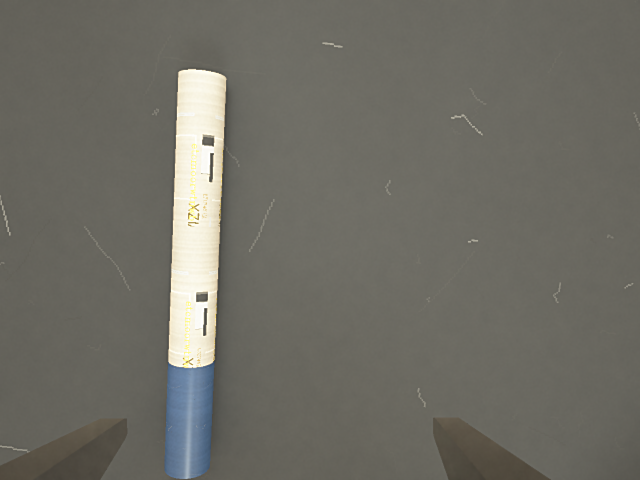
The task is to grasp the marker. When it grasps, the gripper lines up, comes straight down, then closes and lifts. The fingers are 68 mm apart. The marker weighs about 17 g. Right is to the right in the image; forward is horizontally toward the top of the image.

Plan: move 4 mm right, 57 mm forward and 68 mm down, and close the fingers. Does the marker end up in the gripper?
No

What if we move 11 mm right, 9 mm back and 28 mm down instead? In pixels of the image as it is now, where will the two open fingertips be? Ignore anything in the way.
(205, 409) and (447, 408)

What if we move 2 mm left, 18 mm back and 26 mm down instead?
(160, 446) and (404, 445)
